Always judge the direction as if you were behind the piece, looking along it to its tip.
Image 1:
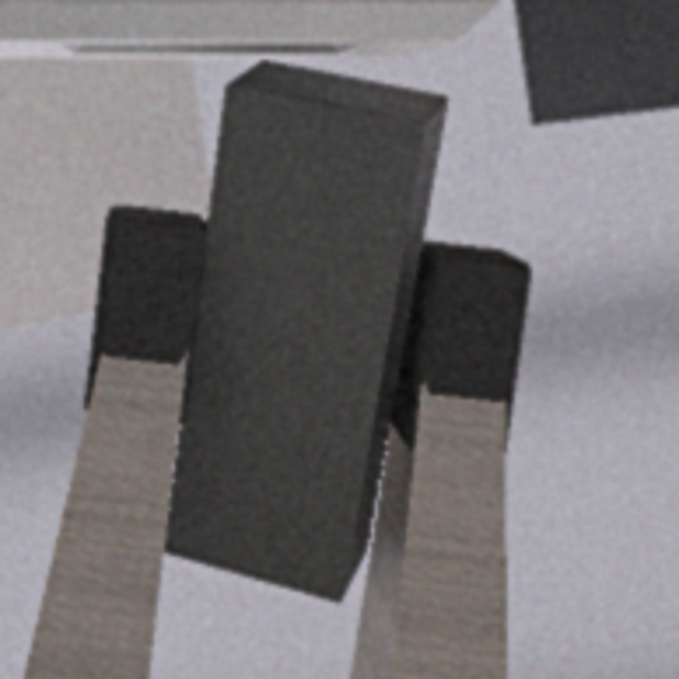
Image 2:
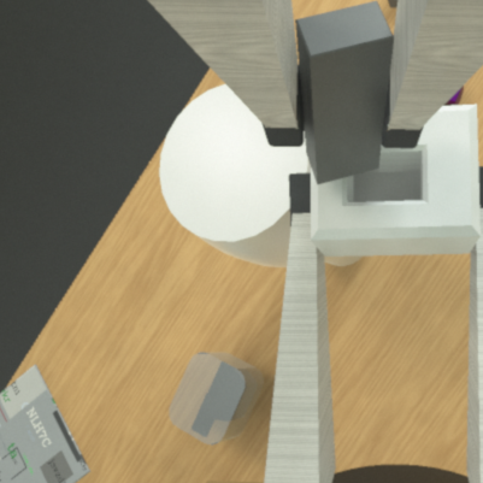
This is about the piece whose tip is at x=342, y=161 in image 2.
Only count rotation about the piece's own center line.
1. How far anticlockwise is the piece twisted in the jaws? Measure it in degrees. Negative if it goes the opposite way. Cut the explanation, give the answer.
18
